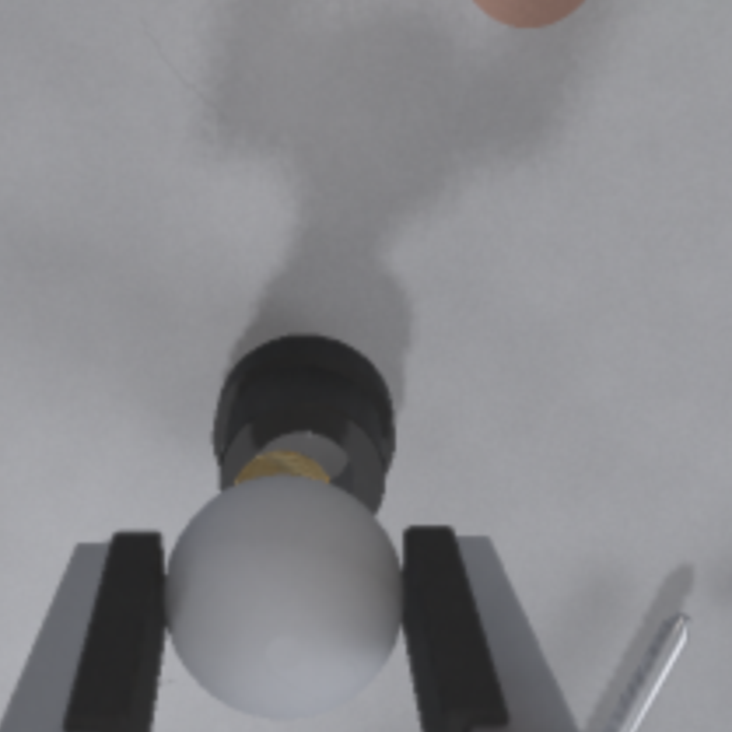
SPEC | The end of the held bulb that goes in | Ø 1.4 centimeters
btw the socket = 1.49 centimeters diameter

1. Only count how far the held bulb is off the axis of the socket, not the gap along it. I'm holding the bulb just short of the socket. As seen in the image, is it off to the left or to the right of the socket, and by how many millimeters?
To the left, 2.6 mm
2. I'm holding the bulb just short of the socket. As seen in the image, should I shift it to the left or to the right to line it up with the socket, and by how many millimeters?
To the right, 2.6 mm
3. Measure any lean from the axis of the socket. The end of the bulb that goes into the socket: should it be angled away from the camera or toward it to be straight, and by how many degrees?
Toward the camera, 3°
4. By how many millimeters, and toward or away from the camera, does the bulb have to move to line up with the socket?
1.7 mm away from the camera.
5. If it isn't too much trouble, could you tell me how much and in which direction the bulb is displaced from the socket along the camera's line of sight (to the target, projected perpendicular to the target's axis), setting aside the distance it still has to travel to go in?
1.7 mm toward the camera
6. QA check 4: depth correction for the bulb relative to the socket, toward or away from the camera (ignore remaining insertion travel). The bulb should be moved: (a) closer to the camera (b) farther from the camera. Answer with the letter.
b
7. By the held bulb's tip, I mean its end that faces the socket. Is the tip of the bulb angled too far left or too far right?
Too far left
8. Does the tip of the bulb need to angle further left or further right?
Further right
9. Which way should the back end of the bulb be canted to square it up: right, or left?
It should be canted left.
